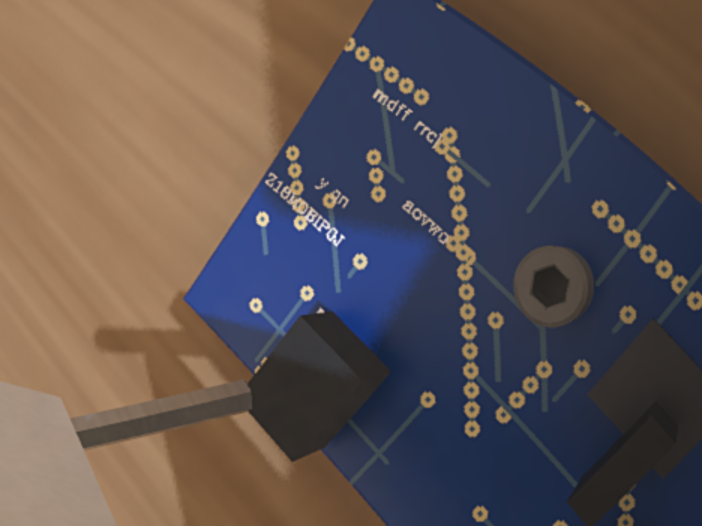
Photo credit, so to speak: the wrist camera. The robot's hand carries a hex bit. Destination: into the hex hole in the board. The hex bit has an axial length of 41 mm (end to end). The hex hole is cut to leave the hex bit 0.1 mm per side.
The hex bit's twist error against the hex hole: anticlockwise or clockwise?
The twist error is anticlockwise.

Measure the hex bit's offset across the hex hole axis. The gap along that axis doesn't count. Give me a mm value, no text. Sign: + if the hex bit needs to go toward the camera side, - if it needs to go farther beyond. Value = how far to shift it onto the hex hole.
28.0

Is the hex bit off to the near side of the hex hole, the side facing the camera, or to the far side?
far

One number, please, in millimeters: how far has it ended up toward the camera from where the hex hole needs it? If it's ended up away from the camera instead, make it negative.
-28.0 mm

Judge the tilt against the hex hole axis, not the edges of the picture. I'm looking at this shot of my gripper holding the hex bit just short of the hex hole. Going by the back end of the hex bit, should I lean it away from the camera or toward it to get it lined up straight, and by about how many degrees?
Toward the camera, 32°

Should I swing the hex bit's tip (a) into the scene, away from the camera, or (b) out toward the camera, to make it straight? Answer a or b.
a

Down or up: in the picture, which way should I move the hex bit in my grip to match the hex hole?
up

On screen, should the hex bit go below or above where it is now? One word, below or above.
above
